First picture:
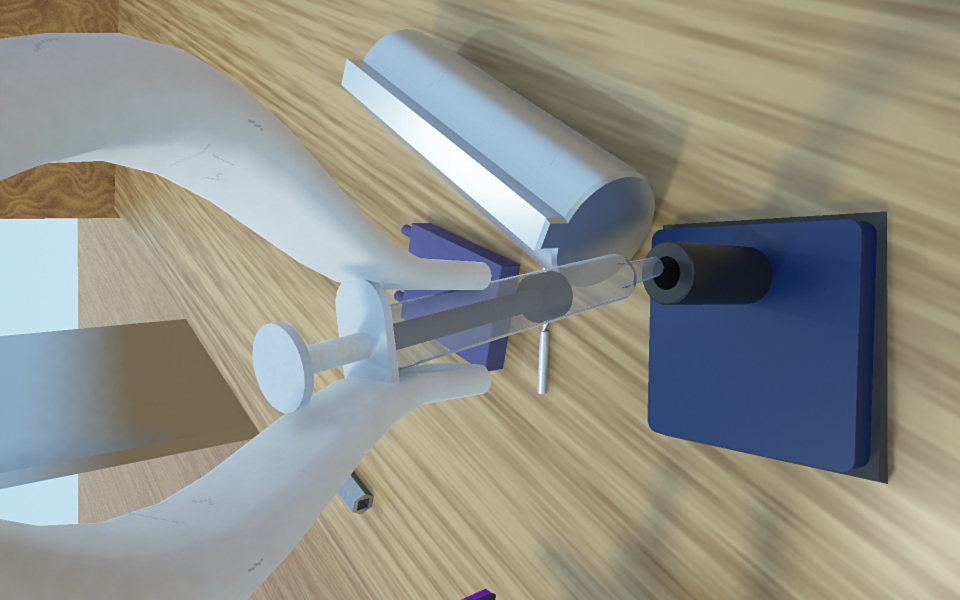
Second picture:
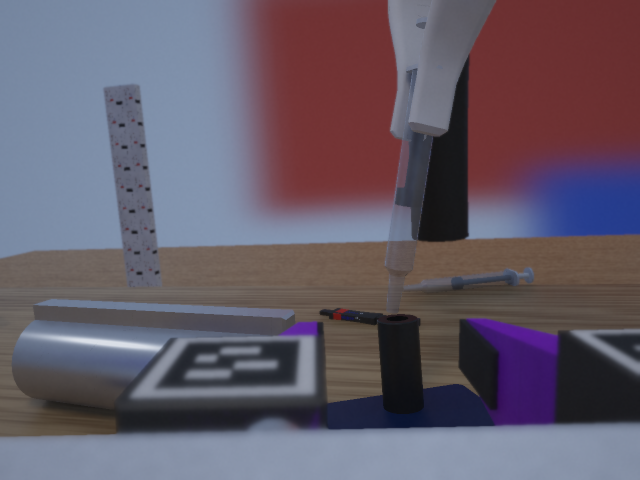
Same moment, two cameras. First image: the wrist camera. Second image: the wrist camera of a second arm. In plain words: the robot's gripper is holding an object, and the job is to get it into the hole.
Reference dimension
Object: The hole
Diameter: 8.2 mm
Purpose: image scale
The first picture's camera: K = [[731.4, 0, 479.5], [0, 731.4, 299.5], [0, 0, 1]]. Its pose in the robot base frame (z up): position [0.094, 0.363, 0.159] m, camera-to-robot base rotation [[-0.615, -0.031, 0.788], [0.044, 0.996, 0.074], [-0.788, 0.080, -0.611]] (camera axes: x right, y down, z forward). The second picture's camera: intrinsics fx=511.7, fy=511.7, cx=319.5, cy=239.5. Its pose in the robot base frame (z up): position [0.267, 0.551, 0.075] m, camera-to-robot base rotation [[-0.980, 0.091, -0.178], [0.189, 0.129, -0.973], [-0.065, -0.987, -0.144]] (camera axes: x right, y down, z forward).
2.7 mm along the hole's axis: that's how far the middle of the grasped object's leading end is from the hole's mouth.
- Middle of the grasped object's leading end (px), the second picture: (392, 311)
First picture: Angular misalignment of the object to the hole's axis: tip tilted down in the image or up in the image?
Up
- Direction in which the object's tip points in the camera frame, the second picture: [-0.11, 0.97, 0.19]
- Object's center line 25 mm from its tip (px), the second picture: (401, 247)
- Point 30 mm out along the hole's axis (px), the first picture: (578, 270)
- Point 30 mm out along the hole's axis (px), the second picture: (391, 239)
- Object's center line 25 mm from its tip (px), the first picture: (597, 282)
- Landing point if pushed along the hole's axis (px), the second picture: (392, 318)
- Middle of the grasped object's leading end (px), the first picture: (654, 266)
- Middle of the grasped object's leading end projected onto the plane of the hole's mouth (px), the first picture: (661, 267)
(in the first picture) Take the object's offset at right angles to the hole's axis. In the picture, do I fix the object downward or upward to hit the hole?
Fix it downward in the picture.
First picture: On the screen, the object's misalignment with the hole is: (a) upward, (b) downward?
(a) upward
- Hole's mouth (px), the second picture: (397, 318)
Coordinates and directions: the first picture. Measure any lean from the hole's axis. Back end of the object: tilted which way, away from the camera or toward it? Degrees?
Toward the camera, 10°
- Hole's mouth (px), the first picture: (666, 273)
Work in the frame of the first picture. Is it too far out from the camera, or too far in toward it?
Too far out from the camera, 1.5 mm.
